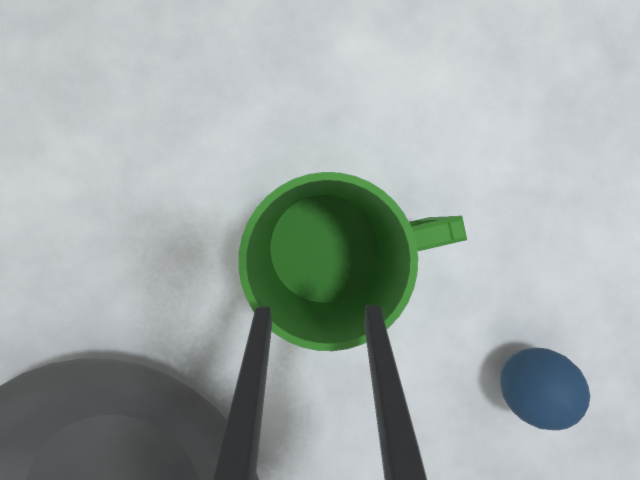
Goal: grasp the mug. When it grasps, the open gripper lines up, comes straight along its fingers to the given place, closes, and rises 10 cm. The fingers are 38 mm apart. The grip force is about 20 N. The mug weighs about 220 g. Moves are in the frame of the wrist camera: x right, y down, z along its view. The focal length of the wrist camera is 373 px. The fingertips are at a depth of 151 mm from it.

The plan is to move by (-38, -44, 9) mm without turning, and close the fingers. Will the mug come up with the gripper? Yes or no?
No

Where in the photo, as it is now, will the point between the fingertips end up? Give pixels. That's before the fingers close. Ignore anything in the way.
(229, 207)

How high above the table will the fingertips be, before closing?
91 mm
